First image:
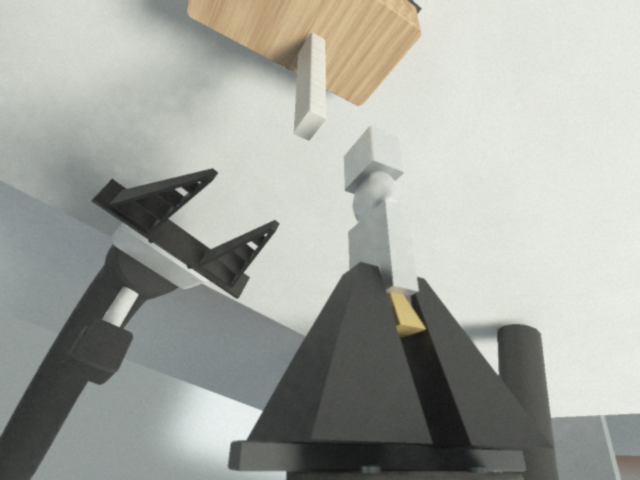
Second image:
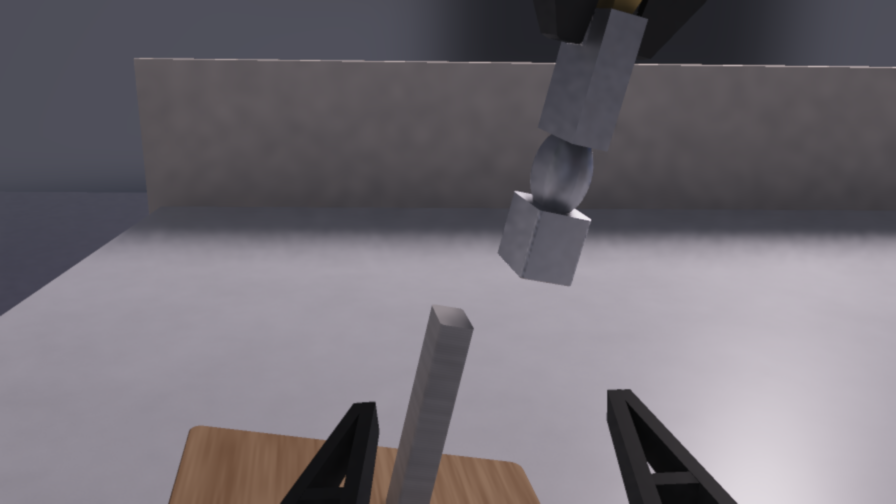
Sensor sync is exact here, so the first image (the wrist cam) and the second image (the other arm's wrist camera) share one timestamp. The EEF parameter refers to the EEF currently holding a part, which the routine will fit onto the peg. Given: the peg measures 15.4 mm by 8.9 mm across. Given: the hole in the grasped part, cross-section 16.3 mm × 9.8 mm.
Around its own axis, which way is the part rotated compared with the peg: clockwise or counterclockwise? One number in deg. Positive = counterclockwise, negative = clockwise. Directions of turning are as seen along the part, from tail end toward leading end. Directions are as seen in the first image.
4

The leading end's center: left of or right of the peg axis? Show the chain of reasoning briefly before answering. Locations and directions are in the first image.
Leading end at (370, 147), peg at (309, 126)
Gap along the axis ≈ 12.7 mm
Pushed straight on, it lands at (368, 127)
Its miss has a component of 59.5 px right
Scale that way ≈ 2.22 px/mm
Offset = 59.5 / 2.22 = 26.8 mm
Answer: right

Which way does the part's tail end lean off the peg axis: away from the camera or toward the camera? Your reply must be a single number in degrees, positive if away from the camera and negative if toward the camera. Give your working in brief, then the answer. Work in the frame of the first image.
If it were straight, the part would be seen about 45° from end-on
It's seen about 47° from end-on
Its tail end leans 47 - 45 = 2° away from the camera, so its leading end points toward the camera
Answer: 2

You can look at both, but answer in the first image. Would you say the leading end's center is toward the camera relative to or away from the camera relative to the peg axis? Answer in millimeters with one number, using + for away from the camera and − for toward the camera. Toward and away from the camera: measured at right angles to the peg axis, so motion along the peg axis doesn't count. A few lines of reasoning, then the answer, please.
The first image: leading end at (370, 147), peg at (309, 126)
The second image: leading end at (532, 269), peg at (452, 316)
Let g be the gap along the axis, d the offset away from the first image's camera, and s the offset to the right in the first image
s ≈ 26.8 mm
In the first image it looks 7.7 mm out along the axis: 0.67 g + 0.74 d - 0.09 s = 7.7
In the second image it looks 18.0 mm out along the axis: 0.95 g - 0.2 d + 0.24 s = 18.0
Solving: g = 12.6 mm, d = 2.2 mm
Answer: 2.2
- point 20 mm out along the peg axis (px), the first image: (308, 159)
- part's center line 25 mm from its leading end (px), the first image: (374, 194)
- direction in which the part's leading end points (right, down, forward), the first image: [0.01, -0.87, 0.49]
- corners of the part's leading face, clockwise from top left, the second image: (496, 253), (544, 261), (572, 287), (520, 278)
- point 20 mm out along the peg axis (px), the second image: (470, 243)
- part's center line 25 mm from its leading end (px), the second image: (557, 183)
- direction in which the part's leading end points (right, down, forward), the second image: [-0.24, 0.93, 0.27]
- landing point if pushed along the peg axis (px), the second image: (521, 311)
